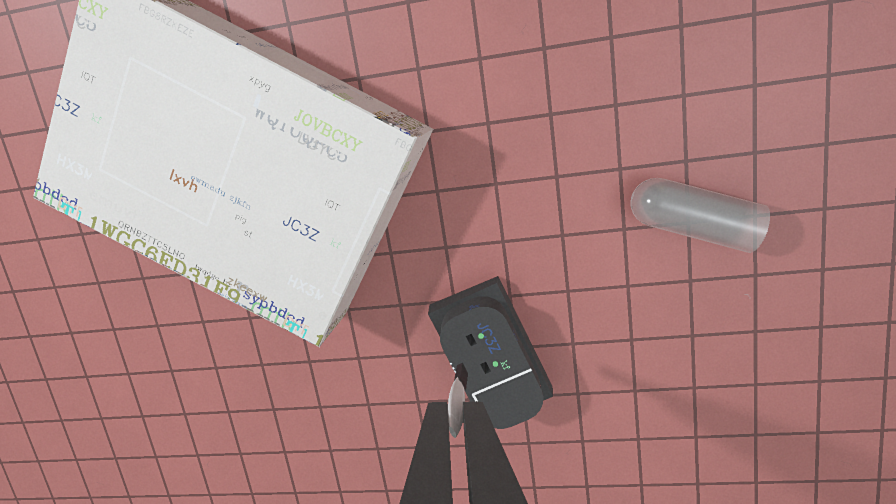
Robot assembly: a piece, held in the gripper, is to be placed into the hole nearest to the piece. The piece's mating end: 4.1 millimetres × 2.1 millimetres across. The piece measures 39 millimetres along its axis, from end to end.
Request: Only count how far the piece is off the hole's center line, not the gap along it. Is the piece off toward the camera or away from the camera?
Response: toward the camera

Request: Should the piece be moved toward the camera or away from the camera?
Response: away from the camera

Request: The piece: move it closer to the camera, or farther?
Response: Farther

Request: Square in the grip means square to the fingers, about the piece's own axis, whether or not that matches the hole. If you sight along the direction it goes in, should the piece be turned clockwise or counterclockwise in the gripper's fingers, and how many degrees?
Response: Clockwise, 26 degrees

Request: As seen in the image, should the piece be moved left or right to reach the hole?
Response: Right

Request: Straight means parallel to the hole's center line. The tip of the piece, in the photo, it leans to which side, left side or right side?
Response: right

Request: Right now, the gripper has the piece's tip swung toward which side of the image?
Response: Right
